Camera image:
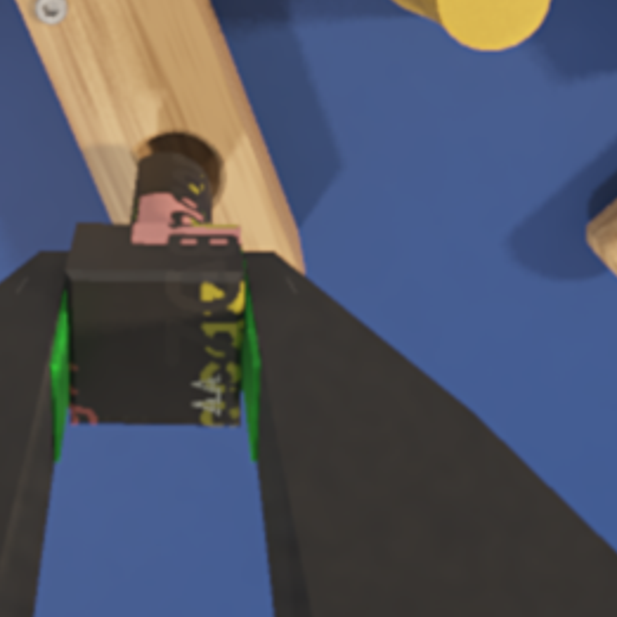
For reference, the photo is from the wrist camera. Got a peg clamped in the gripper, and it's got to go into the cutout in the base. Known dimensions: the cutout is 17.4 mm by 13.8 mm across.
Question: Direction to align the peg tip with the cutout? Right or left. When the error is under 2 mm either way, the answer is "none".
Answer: none

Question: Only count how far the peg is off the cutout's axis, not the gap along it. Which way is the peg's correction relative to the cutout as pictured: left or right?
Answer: Right

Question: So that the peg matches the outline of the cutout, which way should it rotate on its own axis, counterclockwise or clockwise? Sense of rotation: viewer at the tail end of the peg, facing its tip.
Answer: Counterclockwise

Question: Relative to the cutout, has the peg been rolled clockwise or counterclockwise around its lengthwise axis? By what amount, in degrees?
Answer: Clockwise, 21 deg

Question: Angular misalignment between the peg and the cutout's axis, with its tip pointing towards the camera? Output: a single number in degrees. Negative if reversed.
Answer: 0

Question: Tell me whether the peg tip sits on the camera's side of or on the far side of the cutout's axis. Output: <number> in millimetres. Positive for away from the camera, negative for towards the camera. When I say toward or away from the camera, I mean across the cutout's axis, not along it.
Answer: 0
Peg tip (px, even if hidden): (165, 194)
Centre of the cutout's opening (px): (174, 177)
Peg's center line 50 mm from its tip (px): (155, 344)
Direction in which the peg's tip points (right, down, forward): [0.03, -0.29, 0.96]
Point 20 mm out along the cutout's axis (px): (171, 223)
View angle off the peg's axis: 24 deg
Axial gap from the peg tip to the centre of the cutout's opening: 9 mm
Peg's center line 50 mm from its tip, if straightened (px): (152, 343)
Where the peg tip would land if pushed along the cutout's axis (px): (167, 174)
